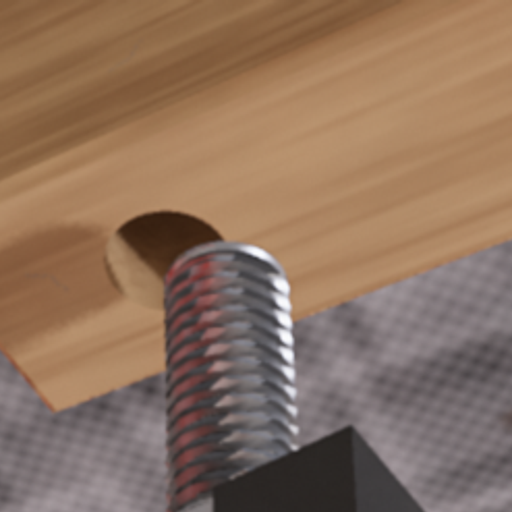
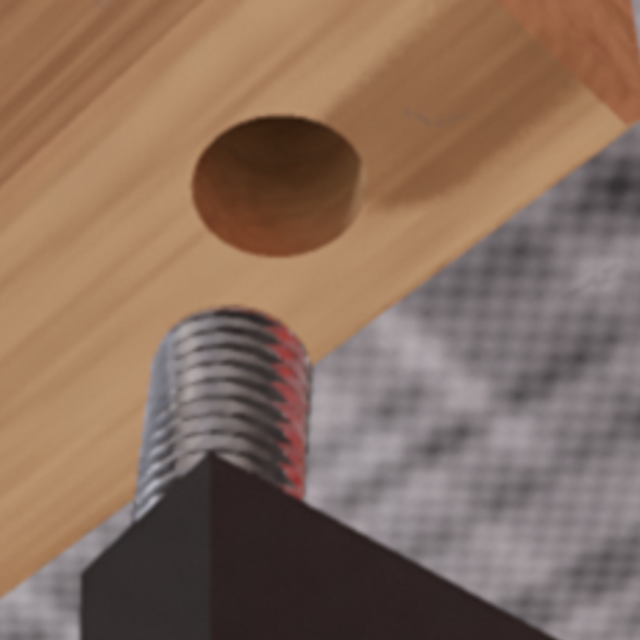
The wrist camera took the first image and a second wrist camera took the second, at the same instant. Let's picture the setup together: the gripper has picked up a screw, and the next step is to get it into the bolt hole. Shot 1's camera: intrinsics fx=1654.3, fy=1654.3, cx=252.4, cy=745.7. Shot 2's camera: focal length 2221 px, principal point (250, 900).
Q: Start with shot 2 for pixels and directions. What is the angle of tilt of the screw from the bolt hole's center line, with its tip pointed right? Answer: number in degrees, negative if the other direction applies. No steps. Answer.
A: 3

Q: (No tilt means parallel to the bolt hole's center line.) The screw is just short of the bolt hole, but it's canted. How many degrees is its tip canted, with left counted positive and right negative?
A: -3°

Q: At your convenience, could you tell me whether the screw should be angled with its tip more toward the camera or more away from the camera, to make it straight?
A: Toward

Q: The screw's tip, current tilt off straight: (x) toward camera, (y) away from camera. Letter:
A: y

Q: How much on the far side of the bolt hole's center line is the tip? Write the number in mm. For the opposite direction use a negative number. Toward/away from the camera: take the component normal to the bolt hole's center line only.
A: 5.2
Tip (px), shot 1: (225, 282)
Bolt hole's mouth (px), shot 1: (167, 262)
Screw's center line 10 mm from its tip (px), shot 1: (230, 412)
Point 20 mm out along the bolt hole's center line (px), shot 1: (163, 488)
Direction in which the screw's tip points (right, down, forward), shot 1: [-0.04, -0.90, 0.43]
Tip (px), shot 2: (232, 368)
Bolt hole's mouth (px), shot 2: (278, 188)
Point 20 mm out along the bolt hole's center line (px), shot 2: (286, 491)
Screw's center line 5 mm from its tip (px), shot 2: (226, 433)
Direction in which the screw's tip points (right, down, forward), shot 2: [0.05, -0.77, 0.64]
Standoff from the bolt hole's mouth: 6.8 mm
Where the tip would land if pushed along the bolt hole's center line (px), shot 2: (232, 274)
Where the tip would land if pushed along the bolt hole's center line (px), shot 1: (225, 210)
